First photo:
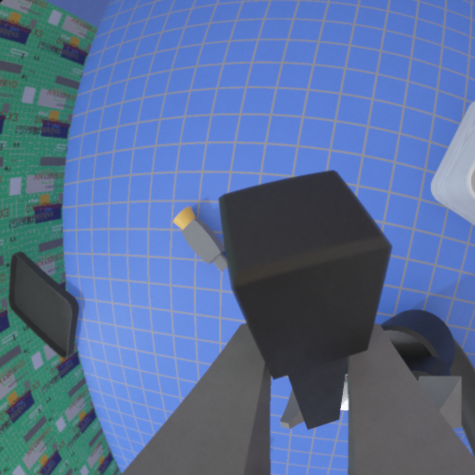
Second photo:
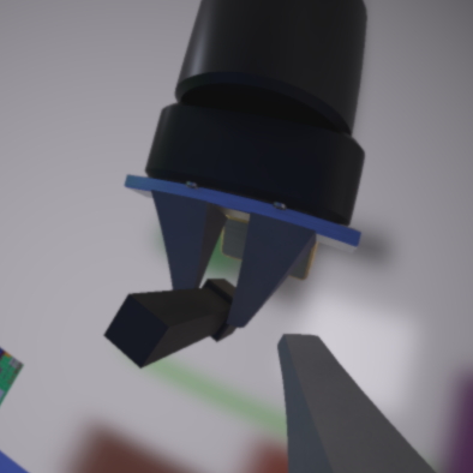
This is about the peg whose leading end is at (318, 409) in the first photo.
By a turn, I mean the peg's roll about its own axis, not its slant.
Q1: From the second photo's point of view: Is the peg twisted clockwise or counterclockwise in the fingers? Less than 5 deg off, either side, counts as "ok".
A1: clockwise
